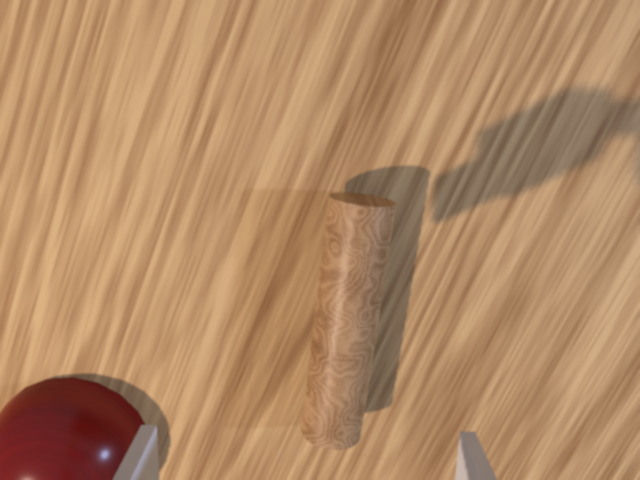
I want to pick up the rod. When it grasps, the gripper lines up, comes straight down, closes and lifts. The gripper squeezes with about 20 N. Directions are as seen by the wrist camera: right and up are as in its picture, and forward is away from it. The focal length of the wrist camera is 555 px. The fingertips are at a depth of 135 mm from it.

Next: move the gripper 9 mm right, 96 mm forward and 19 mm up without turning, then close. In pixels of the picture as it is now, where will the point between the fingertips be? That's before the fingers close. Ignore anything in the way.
(333, 319)

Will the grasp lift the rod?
Yes
